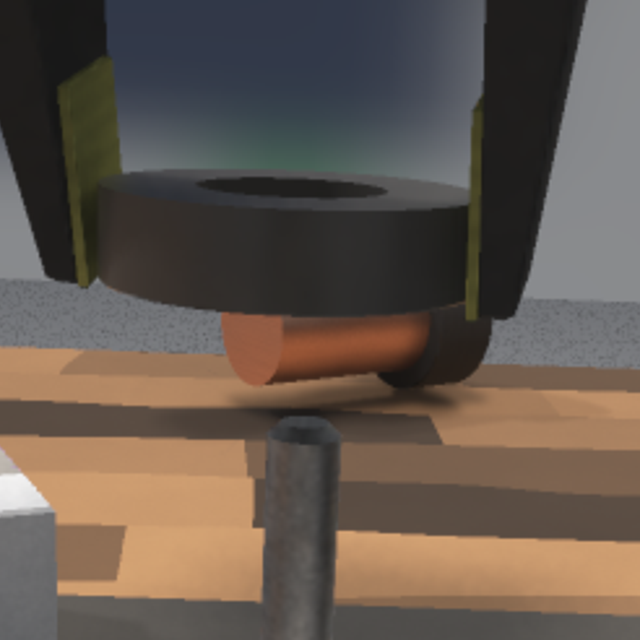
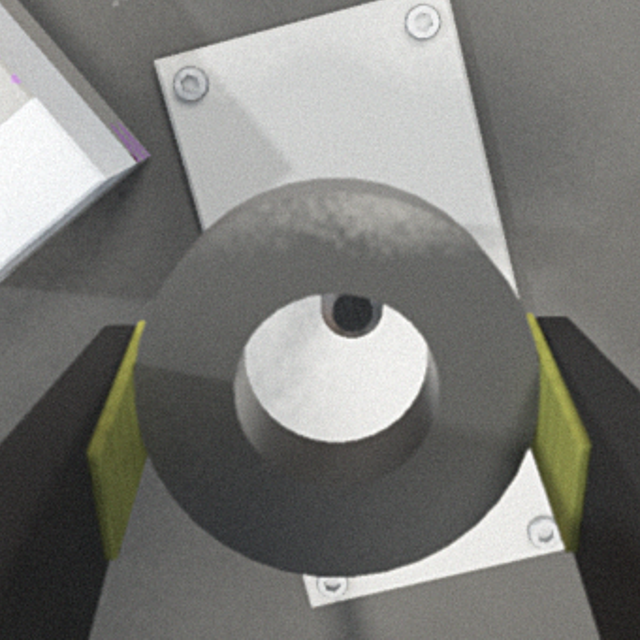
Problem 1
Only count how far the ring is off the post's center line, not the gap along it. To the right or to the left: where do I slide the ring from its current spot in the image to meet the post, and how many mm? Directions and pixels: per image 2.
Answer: To the right, 2.2 mm

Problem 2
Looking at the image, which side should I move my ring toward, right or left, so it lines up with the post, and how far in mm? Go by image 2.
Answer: Right, 2.2 mm
